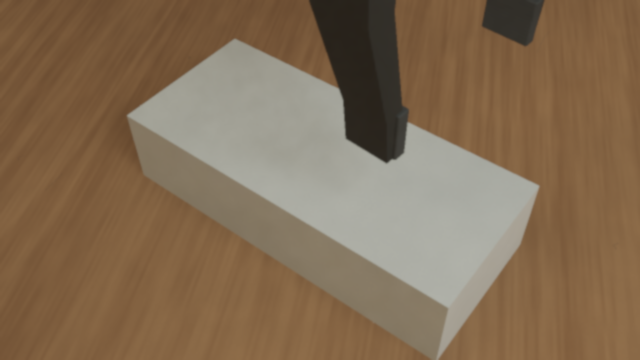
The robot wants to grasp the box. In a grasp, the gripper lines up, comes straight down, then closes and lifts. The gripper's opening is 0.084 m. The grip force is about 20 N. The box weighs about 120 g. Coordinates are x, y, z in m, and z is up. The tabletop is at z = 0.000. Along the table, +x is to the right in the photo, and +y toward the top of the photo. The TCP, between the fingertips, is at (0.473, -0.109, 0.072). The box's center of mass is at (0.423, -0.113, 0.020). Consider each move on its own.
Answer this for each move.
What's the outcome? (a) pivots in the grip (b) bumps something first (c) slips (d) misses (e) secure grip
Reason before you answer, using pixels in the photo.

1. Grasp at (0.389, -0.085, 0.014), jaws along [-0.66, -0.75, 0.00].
Open fingertips: (186, 195) and (310, 103)
Their height above the table: 0.014 m
Way in: clear.
The fingers overlap it by 0.026 m from their tips.
Width at the pads: 0.074 m
Once gripped, the pads press on it head-on.
Weight: about 120 g
Center of mass: (322, 179), 0.044 m horizontally from the middle of where it's gripped
The pads can hold that.
Answer: e

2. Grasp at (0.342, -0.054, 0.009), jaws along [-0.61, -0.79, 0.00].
Open fingertips: (106, 157) and (223, 71)
Their height above the table: 0.009 m
Way in: clear.
Between the pads: nothing. They close 0.006 m to the side of it.
Answer: d

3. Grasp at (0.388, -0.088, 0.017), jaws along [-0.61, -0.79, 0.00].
Open fingertips: (188, 198) and (304, 99)
Their height above the table: 0.017 m
Way in: clear.
The fingers overlap it by 0.022 m from their tips.
Width at the pads: 0.072 m
Once gripped, the pads press on it head-on.
Weight: about 120 g
Center of mass: (322, 179), 0.043 m horizontally from the middle of where it's gripped
The pads can hold that.
Answer: e

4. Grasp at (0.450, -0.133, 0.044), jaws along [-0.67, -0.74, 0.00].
Open fingertips: (320, 235) and (448, 122)
Their height above the table: 0.044 m
Way in: clear.
Between the pads: nothing. They close 0.005 m short of it.
Answer: d

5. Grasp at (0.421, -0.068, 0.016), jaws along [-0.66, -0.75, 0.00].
Open fingertips: (259, 164) and (370, 78)
Their height above the table: 0.016 m
Way in: a finger hits the box at (229, 124).
Answer: b

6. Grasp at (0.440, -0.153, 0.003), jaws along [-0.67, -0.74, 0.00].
Open fingertips: (296, 338) and (420, 218)
Their height above the table: 0.003 m
Way in: a finger hits the box at (457, 168).
Answer: b
